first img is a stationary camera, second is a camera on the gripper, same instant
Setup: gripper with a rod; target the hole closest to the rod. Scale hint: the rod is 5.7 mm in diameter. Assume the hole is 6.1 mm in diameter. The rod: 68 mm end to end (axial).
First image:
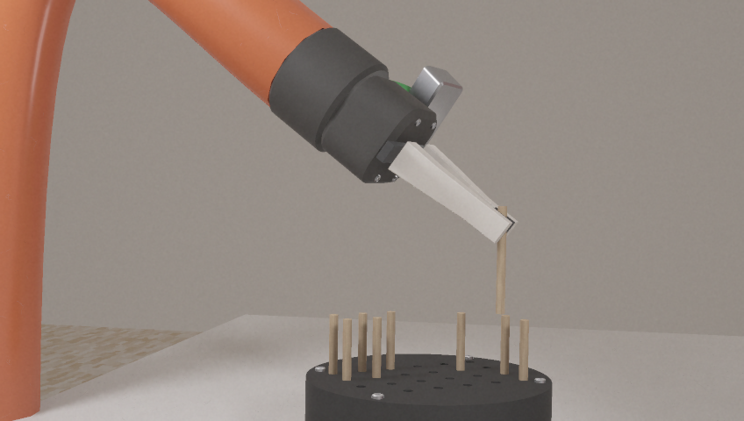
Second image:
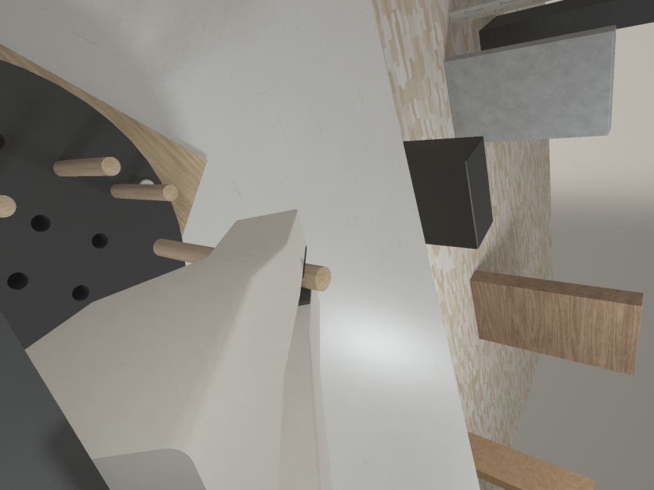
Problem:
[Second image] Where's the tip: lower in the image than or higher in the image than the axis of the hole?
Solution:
Higher
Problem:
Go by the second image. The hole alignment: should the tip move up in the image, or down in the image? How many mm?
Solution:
Down, 2.1 mm
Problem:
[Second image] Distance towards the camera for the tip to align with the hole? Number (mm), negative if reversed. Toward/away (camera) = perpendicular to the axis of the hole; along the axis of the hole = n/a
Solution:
0.5
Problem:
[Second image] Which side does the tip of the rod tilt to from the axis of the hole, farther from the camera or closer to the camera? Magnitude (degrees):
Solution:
0 degrees
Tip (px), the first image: x=500, y=313
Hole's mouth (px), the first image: x=495, y=382
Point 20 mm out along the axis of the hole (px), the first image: x=496, y=351
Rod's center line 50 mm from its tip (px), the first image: x=501, y=235
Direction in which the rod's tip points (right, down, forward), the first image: [-0.02, 1.00, 0.03]
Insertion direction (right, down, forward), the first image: [-0.01, 1.00, 0.03]
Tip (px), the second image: x=161, y=247
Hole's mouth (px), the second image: x=100, y=240
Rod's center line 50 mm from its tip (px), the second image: x=266, y=268
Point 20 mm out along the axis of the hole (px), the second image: x=124, y=245
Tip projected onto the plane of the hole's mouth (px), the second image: x=102, y=235
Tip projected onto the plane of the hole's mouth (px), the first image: x=498, y=382
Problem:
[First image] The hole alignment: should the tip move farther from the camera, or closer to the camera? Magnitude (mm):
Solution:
Closer, 1.0 mm
